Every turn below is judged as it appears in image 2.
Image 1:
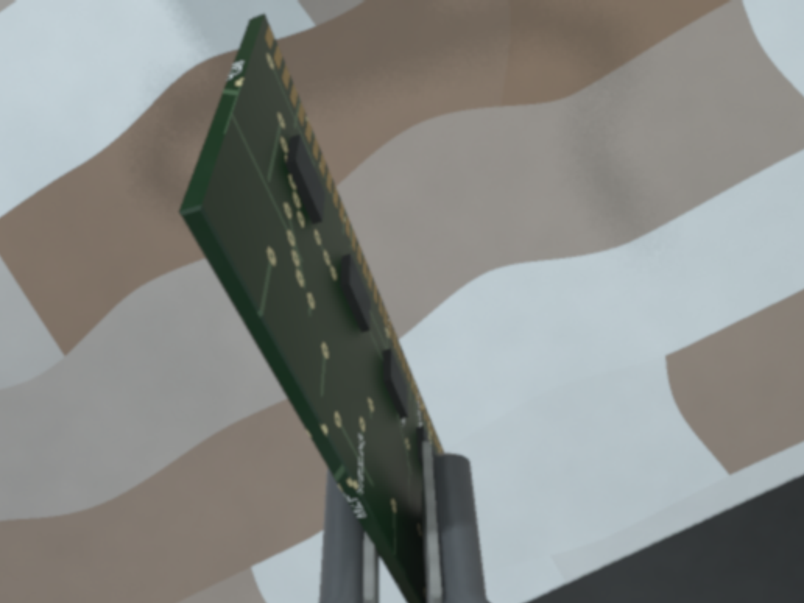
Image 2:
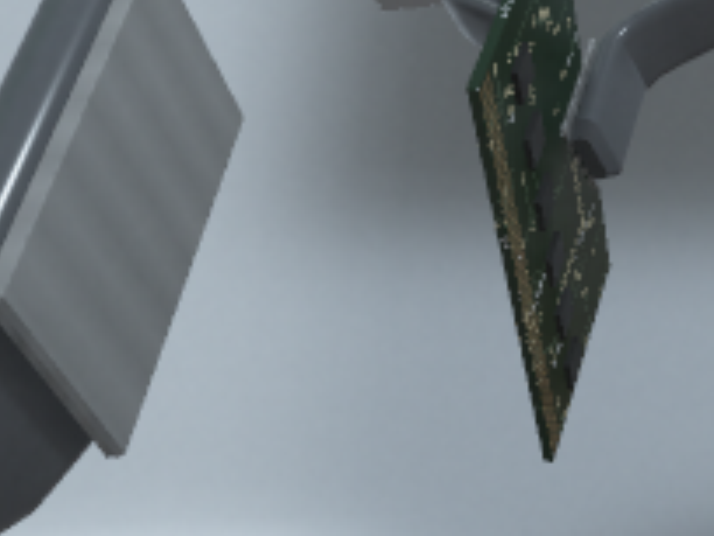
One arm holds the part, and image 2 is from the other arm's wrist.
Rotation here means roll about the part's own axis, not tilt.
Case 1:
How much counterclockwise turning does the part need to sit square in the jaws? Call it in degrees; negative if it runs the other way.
16
